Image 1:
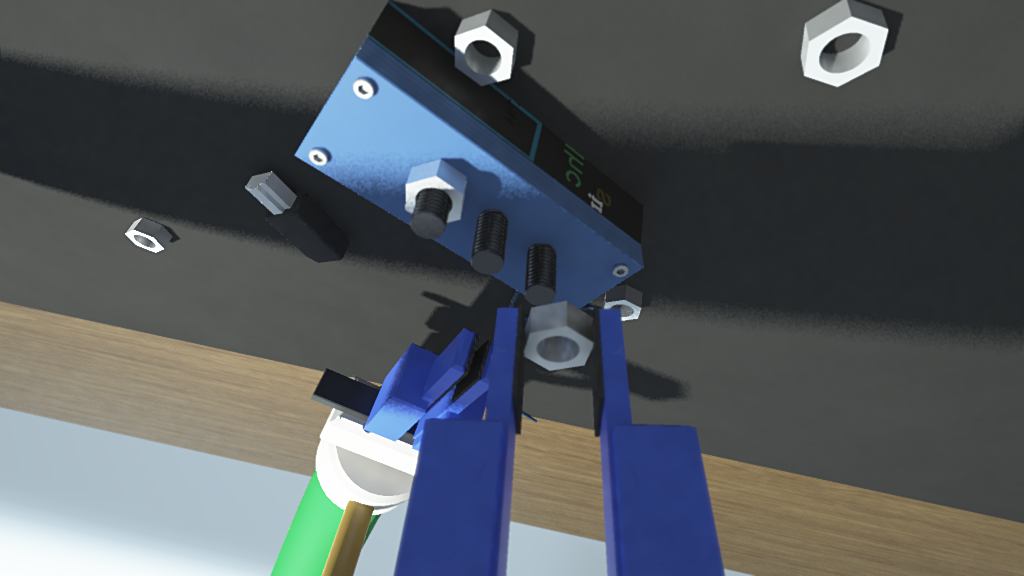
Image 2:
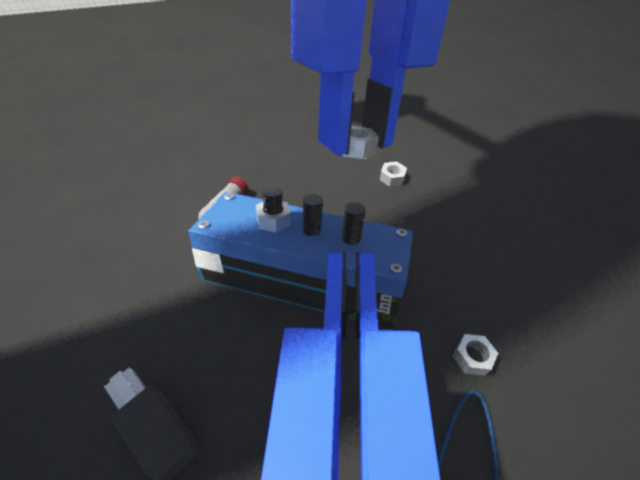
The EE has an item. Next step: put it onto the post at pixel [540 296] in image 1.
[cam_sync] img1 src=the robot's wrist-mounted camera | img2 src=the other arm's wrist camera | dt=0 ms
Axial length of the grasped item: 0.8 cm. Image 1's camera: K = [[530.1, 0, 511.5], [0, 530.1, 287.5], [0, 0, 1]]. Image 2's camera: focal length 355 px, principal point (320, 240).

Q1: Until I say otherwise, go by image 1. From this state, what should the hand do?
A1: Swing the item's rear end 2° to the far side, pivoting on its leading end. Move the item 5.3 mm left and 13.6 mm to the far side. Then guide it straight on.
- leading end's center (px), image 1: (558, 323)
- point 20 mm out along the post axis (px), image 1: (537, 349)
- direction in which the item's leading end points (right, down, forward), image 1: [0.07, -0.72, 0.70]
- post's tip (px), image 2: (355, 207)
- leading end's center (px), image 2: (356, 151)
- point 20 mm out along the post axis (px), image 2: (361, 169)
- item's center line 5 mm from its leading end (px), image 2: (357, 140)
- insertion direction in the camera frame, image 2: [-0.06, 0.77, 0.64]
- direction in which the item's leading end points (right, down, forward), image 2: [-0.04, 0.79, 0.61]
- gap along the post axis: 21.2 mm
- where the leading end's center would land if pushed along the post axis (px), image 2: (350, 191)
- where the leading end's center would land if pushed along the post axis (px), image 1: (558, 265)

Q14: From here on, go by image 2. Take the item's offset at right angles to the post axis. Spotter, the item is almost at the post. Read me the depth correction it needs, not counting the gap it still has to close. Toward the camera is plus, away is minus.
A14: +14.2 mm
